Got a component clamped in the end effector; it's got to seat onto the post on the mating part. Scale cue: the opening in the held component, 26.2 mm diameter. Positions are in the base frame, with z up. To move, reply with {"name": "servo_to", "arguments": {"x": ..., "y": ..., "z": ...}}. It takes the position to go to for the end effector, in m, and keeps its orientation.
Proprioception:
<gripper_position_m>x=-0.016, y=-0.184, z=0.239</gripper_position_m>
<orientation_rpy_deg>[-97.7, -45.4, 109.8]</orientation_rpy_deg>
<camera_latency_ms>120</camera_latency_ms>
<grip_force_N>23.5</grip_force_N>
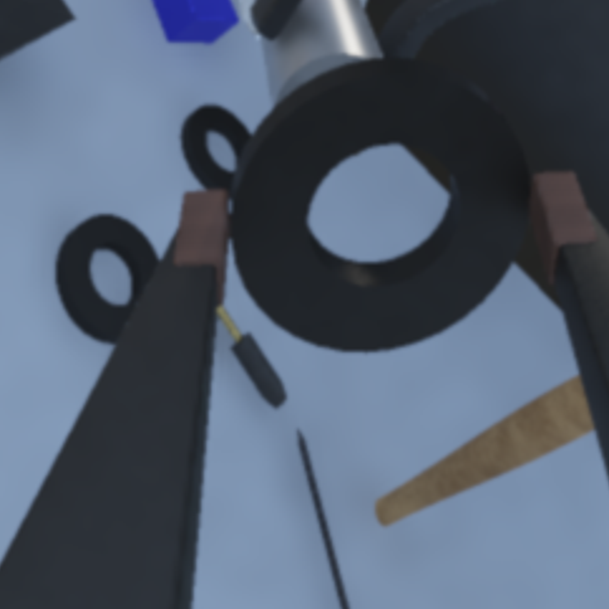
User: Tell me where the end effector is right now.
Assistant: x=-0.016, y=-0.184, z=0.239
